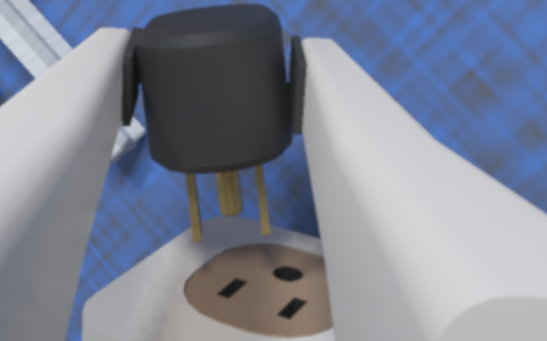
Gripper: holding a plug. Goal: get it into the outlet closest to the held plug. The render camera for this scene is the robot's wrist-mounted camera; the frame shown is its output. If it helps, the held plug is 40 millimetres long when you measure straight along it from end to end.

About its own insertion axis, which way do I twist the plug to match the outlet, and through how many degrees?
Clockwise, through 29.7 degrees.

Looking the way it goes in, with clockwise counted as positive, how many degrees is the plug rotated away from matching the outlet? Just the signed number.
-29.7

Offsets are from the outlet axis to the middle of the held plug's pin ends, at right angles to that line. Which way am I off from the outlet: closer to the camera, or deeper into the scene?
Deeper into the scene.

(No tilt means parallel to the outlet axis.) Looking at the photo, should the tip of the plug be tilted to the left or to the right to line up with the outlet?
To the left.

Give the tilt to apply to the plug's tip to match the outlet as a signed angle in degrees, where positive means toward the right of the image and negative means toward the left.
-9.6°

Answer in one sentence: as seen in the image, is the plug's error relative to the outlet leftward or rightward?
Its error is leftward.

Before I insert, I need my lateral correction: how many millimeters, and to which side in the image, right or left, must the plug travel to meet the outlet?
8.8 mm, right

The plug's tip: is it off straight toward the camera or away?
Toward, by 5.2°.

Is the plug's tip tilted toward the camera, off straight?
Yes.
